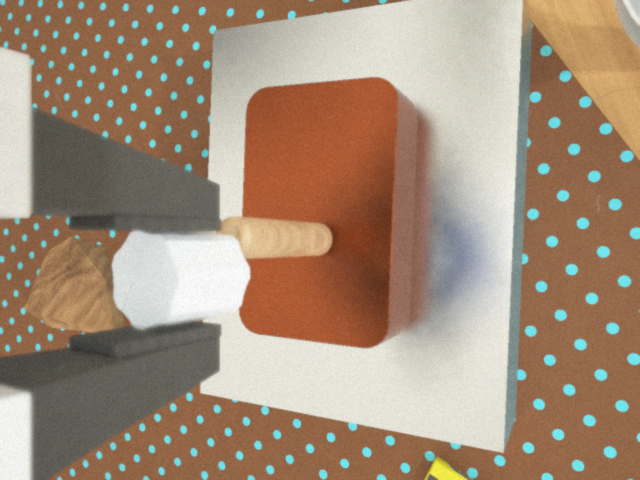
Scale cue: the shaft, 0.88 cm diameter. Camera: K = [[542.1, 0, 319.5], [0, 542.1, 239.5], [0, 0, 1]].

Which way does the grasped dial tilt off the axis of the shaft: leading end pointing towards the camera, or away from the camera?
towards
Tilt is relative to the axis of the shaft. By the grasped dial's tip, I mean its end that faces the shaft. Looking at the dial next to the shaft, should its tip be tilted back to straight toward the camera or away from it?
Its tip should be tilted back away from the camera.
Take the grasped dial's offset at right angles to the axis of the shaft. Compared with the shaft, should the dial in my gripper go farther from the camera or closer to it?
It should go closer to the camera.
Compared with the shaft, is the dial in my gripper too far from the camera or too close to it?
It's too far from the camera.
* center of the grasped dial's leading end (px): [217, 273]
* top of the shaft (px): [228, 237]
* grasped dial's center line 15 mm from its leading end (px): [157, 278]
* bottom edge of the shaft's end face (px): [229, 252]
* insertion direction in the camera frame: [0.43, 0.01, 0.90]
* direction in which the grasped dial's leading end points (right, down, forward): [0.54, 0.00, 0.84]
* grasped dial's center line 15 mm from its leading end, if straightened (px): [165, 278]
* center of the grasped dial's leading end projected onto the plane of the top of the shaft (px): [225, 273]
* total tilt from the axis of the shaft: 7 deg
